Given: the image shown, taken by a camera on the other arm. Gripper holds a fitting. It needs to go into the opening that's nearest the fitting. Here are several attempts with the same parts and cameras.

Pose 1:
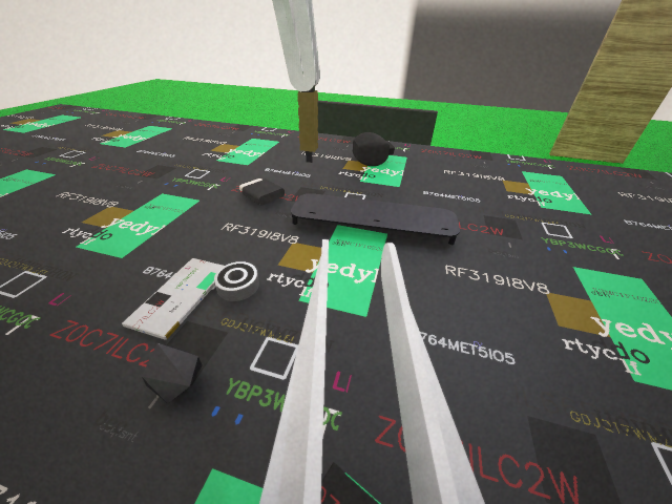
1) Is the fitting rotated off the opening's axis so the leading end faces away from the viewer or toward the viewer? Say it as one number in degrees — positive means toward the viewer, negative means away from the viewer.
0
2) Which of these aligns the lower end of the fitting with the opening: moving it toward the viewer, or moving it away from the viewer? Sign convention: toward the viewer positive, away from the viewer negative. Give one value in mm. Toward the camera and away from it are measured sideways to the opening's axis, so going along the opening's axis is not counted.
0.3
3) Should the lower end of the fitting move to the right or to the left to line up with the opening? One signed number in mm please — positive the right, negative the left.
1.4
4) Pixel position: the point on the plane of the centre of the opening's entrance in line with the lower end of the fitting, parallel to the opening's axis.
(311, 212)
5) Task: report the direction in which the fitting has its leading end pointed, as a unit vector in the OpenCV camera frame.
[-0.04, 0.79, 0.61]

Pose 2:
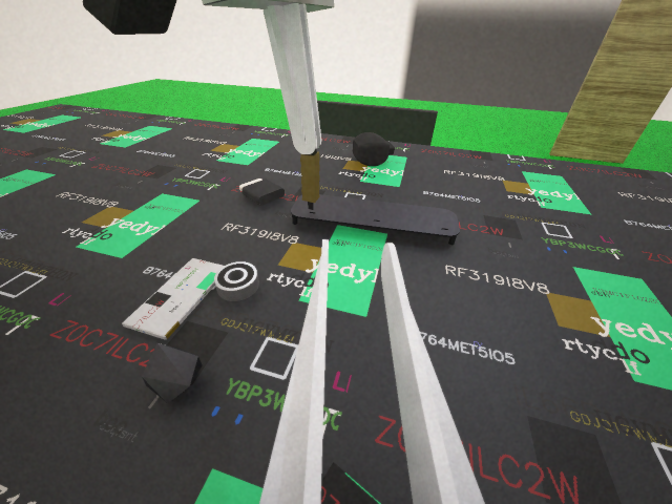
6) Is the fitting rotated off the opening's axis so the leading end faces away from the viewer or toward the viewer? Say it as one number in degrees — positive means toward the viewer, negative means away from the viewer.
-2
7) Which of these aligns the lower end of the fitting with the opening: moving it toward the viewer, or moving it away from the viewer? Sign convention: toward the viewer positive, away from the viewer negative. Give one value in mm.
-0.5
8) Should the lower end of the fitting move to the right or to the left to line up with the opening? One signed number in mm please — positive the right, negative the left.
1.3
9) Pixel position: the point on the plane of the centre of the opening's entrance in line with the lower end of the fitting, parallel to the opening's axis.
(311, 213)
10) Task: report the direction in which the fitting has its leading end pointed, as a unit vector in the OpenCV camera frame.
[-0.04, 0.78, 0.63]
